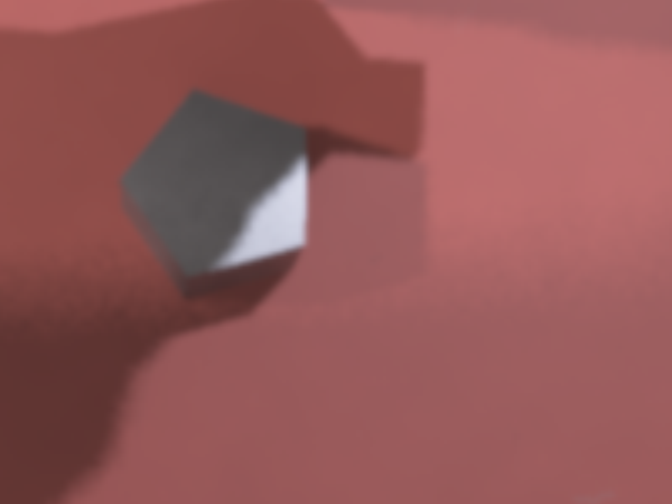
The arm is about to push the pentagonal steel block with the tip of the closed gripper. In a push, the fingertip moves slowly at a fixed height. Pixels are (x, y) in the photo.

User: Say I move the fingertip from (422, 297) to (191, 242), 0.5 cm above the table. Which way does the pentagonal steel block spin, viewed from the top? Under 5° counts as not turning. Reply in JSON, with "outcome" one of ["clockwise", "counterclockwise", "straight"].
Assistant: {"outcome": "clockwise"}
